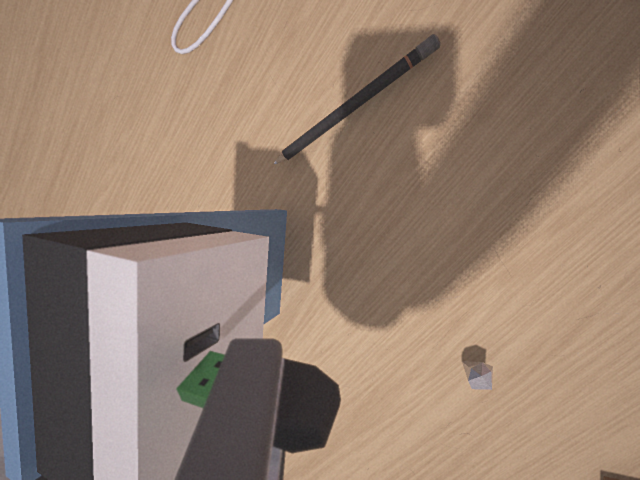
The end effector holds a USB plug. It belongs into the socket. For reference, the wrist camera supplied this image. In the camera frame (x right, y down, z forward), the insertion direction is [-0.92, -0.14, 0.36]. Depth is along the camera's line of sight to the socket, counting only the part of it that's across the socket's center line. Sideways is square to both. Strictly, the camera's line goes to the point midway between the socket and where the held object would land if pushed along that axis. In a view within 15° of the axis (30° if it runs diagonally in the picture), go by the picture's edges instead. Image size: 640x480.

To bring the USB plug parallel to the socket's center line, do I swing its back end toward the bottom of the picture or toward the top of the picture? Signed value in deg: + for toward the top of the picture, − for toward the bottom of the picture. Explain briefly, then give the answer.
Tip at (196,374)
30 mm back along its center line: (304,406)
If it were straight, that would be at (305,415)
The difference has a component of 8.8 px toward the top of the picture
At about 5.36 px/mm, that's 8.8 / 5.36 = 1.6 mm
Its back end leans asin(1.6 / 30) = 3° that way, so its tip points toward the bottom of the picture
Final answer: -3
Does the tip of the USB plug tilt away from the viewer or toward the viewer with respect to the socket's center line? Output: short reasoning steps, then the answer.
If it were straight, the USB plug would be seen about 55° from end-on
It's seen about 50° from end-on
Its back end leans 55 - 50 = 5° toward the viewer, so its tip points away from the viewer
Final answer: away
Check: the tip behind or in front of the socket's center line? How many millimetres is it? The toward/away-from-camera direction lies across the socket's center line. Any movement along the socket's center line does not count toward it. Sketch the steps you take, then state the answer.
Tip at (196,374), socket at (202,341)
Gap along the axis ≈ 4.2 mm
Pushed straight in, it lands at (183,369)
Its miss has a component of 5.5 px toward the viewer
Scale that way ≈ 2.34 px/mm
Offset = 5.5 / 2.34 = 2.4 mm
Final answer: in front, 2.4 mm
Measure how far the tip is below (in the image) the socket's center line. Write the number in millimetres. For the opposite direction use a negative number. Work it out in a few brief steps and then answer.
Tip at (196,374), socket at (202,341)
Gap along the axis ≈ 4.2 mm
Pushed straight in, it lands at (183,369)
Its miss has a component of 33.2 px toward the bottom of the picture
Scale that way ≈ 4.26 px/mm
Offset = 33.2 / 4.26 = 7.8 mm
Final answer: 7.8
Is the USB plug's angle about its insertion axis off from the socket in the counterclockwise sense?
Yes.
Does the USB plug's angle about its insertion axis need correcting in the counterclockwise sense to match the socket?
No.
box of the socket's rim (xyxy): [184, 323, 219, 361]
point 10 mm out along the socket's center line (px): (233,351)
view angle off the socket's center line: 54°
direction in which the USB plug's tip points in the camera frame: [-0.92, -0.05, 0.39]
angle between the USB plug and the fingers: 69°
